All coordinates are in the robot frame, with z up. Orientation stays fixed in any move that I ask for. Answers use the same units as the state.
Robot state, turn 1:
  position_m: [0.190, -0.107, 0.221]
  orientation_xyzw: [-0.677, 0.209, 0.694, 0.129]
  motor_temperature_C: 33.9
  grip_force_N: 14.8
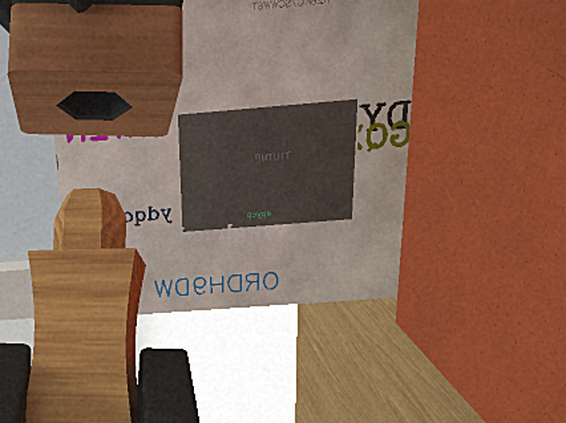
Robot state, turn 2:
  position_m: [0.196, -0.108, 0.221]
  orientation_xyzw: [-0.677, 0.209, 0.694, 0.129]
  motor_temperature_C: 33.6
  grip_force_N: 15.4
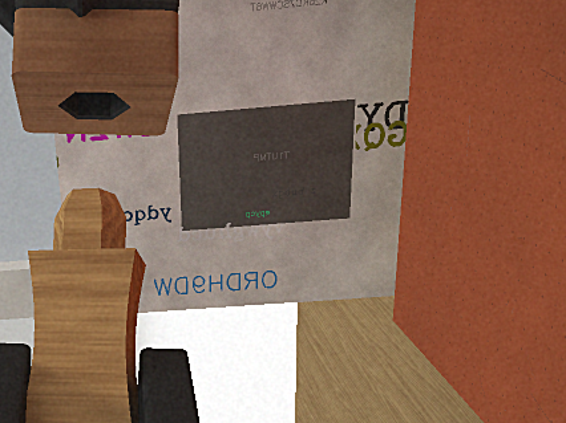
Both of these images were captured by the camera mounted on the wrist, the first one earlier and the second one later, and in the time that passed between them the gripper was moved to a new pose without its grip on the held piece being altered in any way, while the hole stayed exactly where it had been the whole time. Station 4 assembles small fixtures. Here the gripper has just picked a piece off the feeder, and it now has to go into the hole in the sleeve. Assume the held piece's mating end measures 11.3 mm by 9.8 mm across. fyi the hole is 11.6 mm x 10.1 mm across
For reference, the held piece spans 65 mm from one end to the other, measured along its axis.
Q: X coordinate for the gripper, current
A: 0.196
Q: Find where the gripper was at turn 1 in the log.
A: [0.190, -0.107, 0.221]
